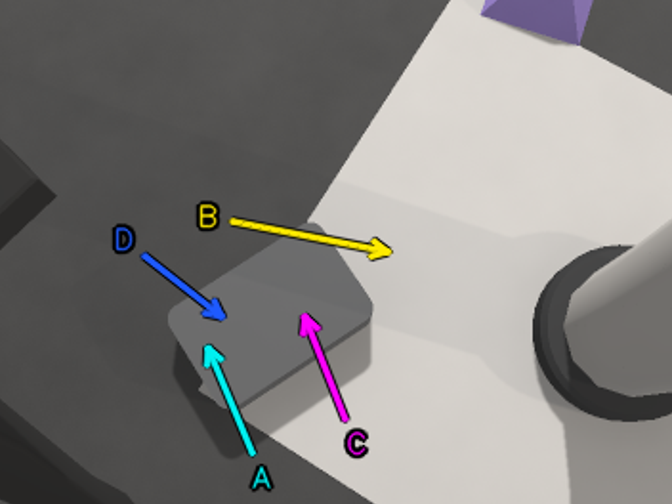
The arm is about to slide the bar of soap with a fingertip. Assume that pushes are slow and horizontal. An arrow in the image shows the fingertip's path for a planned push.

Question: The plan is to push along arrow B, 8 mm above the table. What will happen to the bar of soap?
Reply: It slides, and turns clockwise by about 25° (seen from above).
